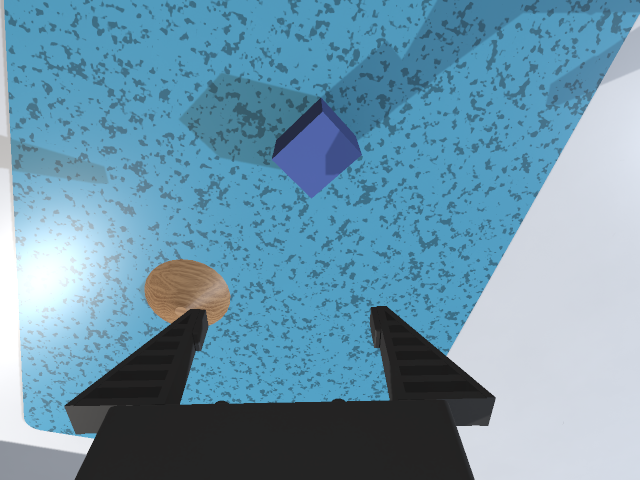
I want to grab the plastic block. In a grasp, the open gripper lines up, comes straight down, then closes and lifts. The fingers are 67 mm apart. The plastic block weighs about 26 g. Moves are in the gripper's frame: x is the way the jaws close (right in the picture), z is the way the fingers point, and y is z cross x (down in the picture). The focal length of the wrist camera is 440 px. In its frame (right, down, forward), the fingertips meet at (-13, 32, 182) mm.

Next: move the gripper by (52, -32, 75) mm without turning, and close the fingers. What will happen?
A finger hits the plastic block on the way in.
